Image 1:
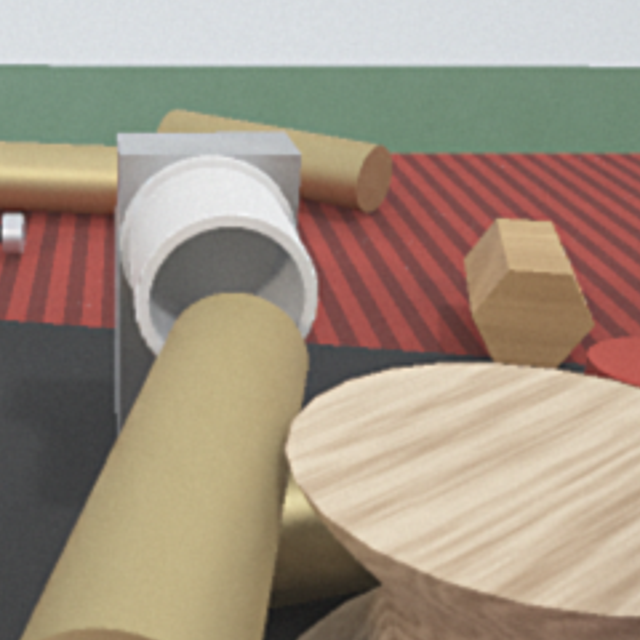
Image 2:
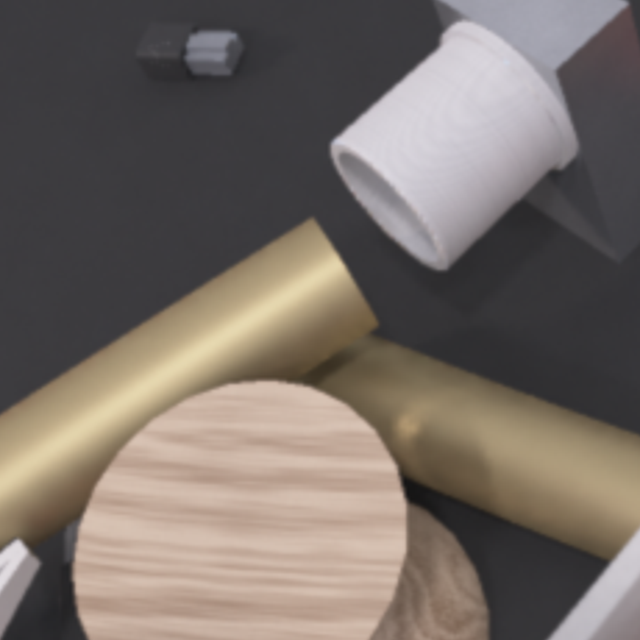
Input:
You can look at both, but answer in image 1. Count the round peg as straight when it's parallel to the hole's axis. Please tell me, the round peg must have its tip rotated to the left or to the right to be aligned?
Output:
To the left.
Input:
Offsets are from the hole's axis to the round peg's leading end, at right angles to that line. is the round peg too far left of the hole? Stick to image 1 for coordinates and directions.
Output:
yes
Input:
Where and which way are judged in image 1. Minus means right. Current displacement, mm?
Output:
2 mm
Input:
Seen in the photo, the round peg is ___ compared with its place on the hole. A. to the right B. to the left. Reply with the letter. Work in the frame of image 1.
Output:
B
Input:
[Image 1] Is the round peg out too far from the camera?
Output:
Yes
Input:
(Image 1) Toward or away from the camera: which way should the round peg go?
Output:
Toward the camera
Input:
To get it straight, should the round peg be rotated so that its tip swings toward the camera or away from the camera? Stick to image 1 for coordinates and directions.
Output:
Toward the camera
